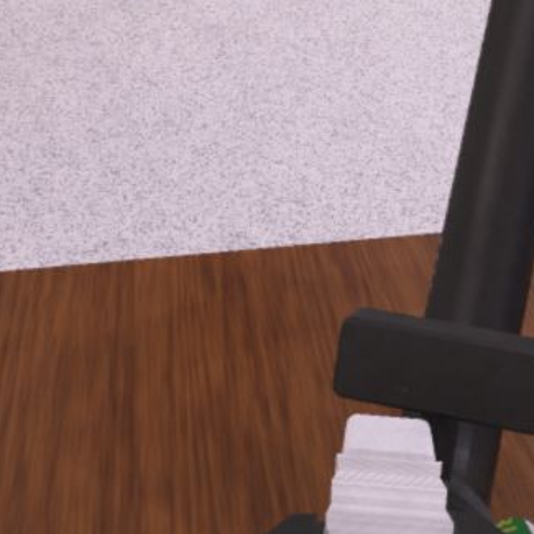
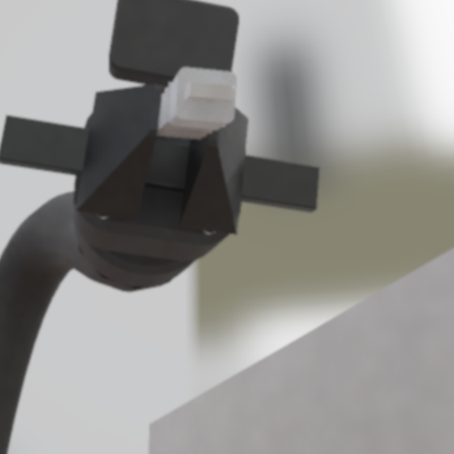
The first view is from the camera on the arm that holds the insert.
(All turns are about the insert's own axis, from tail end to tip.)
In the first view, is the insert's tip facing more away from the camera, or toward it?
away
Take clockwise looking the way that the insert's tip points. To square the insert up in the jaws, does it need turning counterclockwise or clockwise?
counterclockwise
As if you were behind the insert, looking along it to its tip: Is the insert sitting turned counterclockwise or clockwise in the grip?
clockwise
